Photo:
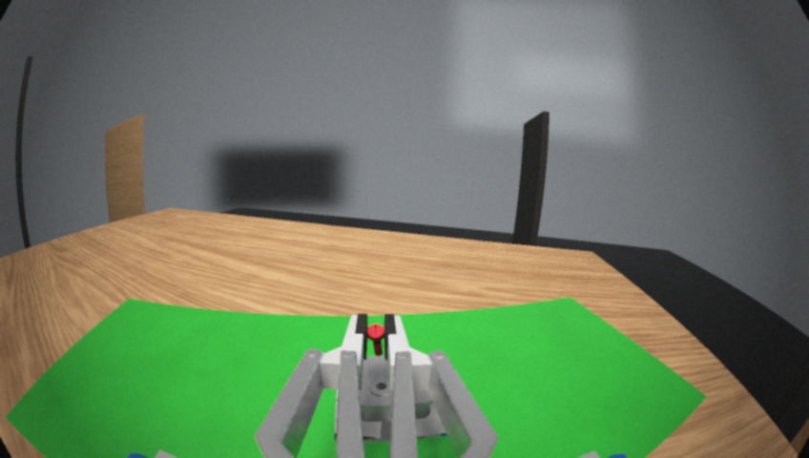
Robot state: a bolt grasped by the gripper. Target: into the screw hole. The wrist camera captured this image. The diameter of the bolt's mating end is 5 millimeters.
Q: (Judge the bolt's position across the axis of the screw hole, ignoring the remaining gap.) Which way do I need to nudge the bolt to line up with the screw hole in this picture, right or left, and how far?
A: Right, 1.9 mm
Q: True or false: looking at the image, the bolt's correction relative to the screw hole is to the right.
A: True
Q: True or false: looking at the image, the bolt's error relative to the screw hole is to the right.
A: False
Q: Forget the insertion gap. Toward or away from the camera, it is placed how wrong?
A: Too far away from the camera
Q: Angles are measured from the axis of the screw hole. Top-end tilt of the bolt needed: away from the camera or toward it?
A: The top end needs tilting 17° away from the camera.
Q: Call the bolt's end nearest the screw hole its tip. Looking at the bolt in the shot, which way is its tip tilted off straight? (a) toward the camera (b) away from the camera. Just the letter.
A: b
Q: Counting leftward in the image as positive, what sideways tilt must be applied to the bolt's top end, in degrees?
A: -5°
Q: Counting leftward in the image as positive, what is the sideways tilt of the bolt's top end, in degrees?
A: 5°
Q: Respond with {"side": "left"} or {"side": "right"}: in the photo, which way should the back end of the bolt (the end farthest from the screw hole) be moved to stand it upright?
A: {"side": "right"}
